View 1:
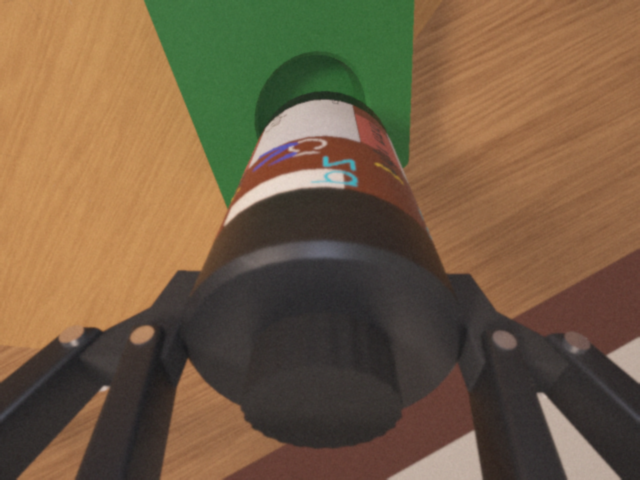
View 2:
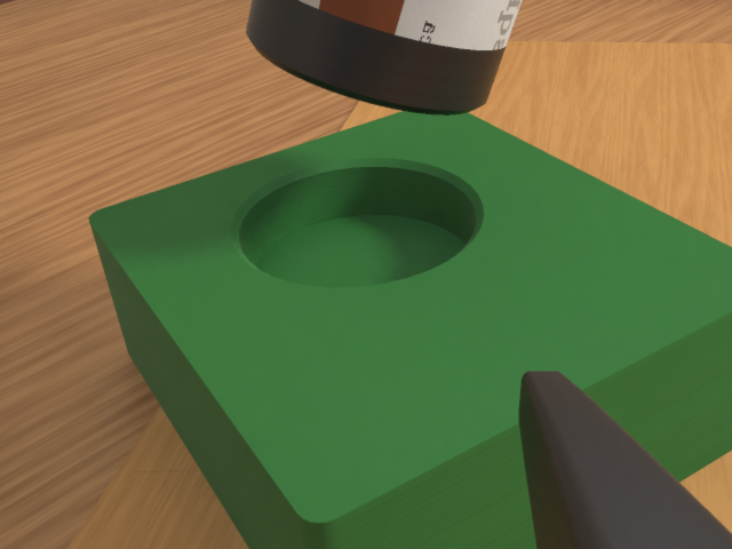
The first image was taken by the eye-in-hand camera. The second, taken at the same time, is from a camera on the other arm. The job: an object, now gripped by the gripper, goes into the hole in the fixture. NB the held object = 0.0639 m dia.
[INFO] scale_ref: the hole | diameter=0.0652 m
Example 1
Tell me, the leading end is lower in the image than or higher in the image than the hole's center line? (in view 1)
lower
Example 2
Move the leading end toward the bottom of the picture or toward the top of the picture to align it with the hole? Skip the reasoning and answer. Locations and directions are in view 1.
up
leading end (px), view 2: [366, 68]
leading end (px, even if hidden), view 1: [324, 159]
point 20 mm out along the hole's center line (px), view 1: [327, 132]
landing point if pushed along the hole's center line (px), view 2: [377, 198]
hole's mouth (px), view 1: [315, 119]
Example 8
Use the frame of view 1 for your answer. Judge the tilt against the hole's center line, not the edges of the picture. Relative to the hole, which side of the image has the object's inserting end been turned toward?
Right
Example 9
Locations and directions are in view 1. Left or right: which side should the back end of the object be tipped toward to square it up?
Right
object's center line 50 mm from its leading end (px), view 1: [323, 213]
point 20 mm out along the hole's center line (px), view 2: [349, 148]
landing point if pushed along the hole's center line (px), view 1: [300, 131]
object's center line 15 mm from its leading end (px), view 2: [383, 10]
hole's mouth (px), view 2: [356, 215]
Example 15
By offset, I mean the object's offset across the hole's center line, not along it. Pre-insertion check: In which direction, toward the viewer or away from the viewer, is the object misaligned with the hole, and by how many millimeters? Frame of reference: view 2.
Away from the viewer, 8 mm
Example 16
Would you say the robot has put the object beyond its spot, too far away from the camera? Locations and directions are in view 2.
Yes
